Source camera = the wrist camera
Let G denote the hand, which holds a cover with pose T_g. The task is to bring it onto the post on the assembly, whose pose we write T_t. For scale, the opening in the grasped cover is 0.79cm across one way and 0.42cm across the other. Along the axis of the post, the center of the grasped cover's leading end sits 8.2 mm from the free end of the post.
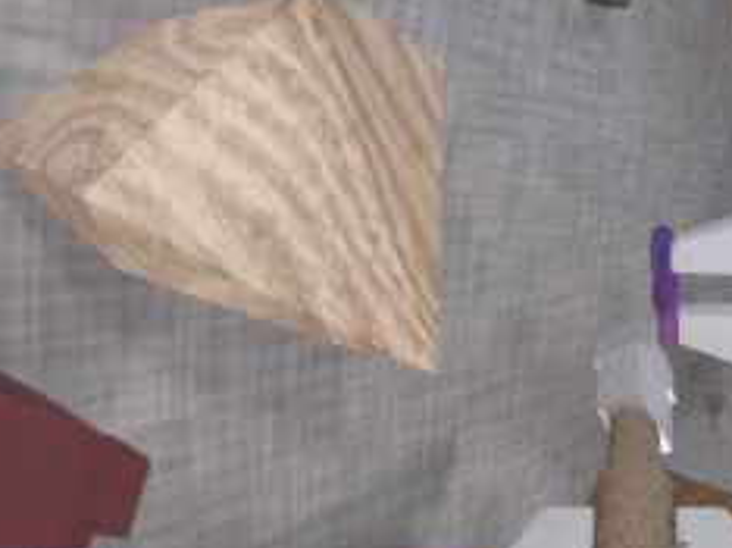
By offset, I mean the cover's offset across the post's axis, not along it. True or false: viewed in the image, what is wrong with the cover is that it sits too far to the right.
False
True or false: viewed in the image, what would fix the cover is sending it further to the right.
True
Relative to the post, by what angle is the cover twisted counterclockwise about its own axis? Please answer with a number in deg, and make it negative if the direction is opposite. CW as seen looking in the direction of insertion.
+27
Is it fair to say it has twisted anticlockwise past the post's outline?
Yes
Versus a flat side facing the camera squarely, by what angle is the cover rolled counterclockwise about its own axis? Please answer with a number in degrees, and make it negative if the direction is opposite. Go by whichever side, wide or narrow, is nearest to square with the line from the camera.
+27
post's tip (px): (669, 333)
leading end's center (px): (635, 355)
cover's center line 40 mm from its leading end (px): (634, 497)
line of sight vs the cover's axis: 28°
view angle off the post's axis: 26°
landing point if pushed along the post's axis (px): (635, 335)
